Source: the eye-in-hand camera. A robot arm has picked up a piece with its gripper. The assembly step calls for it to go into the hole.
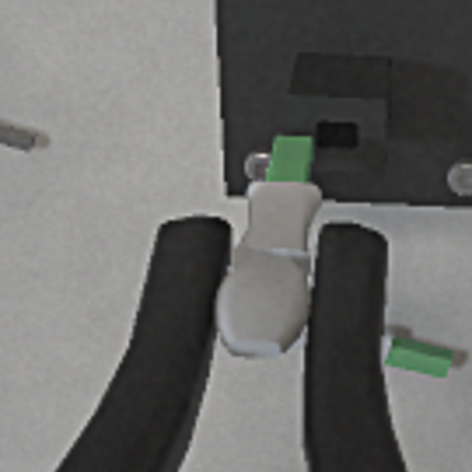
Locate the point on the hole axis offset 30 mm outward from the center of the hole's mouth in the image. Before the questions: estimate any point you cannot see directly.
(316, 281)
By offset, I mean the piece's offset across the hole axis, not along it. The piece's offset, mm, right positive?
-4.9 mm
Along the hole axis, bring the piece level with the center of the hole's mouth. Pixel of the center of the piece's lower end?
(295, 139)
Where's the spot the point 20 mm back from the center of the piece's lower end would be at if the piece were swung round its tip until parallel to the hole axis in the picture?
(276, 240)
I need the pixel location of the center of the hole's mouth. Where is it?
(337, 135)
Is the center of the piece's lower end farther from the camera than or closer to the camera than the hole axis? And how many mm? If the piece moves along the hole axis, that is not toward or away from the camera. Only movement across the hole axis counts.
1.6 mm farther
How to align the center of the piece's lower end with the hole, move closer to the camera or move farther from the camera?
closer
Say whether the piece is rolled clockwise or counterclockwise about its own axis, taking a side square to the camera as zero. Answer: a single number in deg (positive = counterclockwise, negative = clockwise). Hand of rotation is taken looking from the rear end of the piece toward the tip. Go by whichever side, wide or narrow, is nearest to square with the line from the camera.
10
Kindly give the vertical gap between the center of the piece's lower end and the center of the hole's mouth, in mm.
1.8
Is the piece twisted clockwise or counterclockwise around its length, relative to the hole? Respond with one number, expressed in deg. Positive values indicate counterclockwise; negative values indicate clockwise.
0
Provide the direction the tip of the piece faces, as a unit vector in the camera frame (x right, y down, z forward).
[-0.01, -0.59, 0.81]
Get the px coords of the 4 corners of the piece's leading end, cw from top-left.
(275, 134), (313, 136), (313, 158), (275, 156)
